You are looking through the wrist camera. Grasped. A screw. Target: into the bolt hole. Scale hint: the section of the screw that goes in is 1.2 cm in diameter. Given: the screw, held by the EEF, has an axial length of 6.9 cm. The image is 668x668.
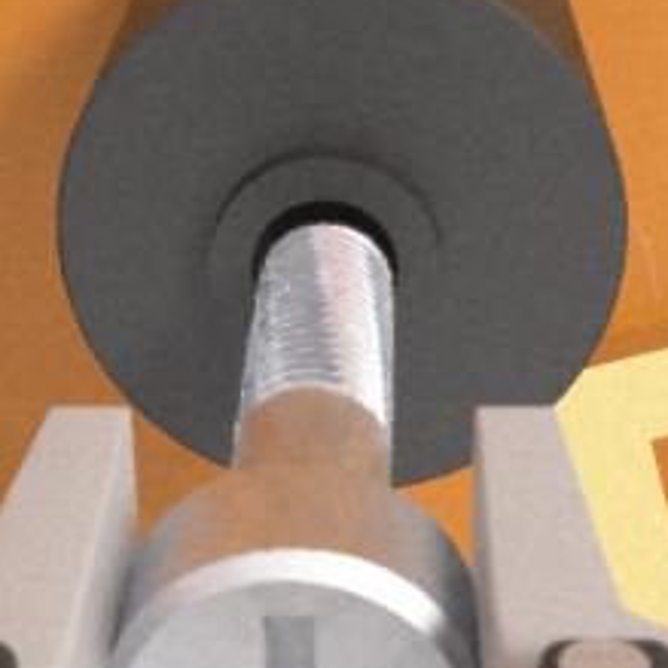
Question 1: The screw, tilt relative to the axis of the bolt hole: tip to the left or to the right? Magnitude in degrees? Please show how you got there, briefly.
Tip at (325, 283)
50 mm back along its center line: (304, 566)
If it were straight, that would be at (304, 565)
The difference has a component of 0.5 px to the left
At about 14.95 px/mm, that's 0.5 / 14.95 = 0.0 mm
Its rear end leans asin(0.0 / 50) = 0° that way
Final answer: 0°
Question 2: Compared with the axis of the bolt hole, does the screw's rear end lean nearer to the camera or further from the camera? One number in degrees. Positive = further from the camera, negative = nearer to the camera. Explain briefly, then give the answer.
If it were straight, the screw would be seen about 22° from end-on
It's seen about 22° from end-on
Its rear end leans 22 - 22 = 0°
Final answer: 0
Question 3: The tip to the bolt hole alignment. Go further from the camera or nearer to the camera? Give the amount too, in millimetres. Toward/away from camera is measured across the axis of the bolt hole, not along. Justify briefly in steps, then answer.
Tip at (325, 283), bolt hole at (325, 269)
Gap along the axis ≈ 0.2 mm
Pushed straight in, it lands at (325, 282)
Its miss has a component of 13.1 px further from the camera
Scale that way ≈ 10.49 px/mm
Offset = 13.1 / 10.49 = 1.2 mm
Final answer: 1.2 mm nearer
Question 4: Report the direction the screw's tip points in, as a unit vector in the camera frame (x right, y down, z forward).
[0.00, -0.46, 0.89]
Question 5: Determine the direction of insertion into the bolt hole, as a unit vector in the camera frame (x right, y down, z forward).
[0.00, -0.46, 0.89]
